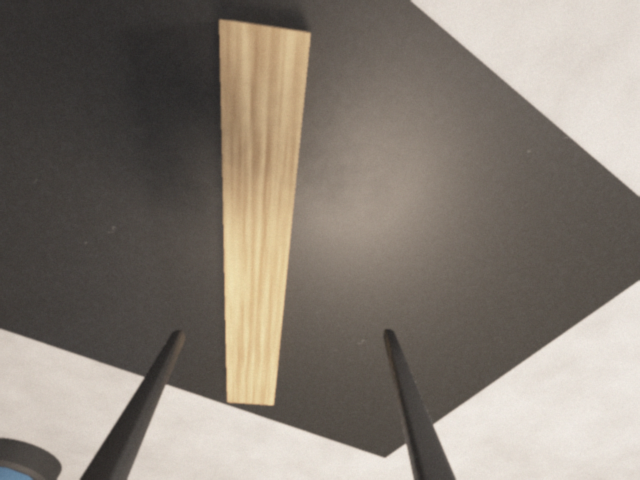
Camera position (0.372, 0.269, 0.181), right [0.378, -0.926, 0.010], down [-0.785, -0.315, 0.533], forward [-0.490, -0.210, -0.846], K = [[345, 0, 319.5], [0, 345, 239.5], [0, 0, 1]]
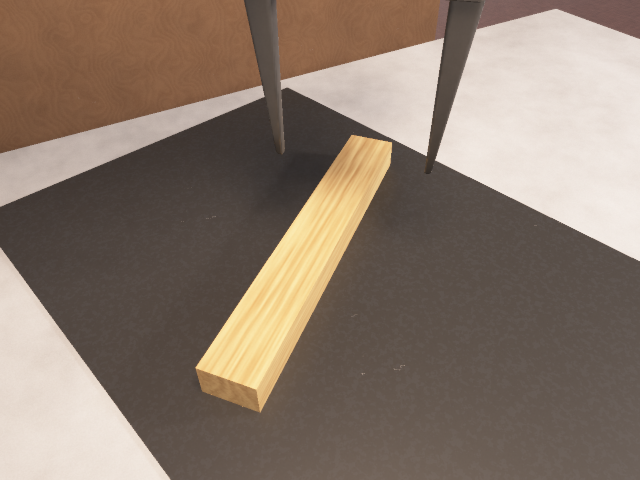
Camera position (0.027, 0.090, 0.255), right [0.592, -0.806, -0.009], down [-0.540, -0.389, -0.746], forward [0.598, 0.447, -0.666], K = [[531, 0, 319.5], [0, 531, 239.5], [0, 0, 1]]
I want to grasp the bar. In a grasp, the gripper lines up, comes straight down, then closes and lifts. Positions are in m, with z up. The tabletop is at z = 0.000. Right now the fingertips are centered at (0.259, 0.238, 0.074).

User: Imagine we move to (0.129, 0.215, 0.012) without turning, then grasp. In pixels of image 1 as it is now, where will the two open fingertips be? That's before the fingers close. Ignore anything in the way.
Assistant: (208, 389) and (319, 388)

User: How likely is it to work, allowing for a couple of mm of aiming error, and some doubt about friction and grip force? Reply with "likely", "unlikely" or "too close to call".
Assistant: likely

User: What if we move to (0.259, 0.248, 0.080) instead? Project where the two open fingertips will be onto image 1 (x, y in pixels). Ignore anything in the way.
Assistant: (156, 340) and (366, 339)

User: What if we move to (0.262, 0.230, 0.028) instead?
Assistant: (227, 271) and (385, 270)

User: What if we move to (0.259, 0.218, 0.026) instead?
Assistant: (247, 279) and (401, 278)
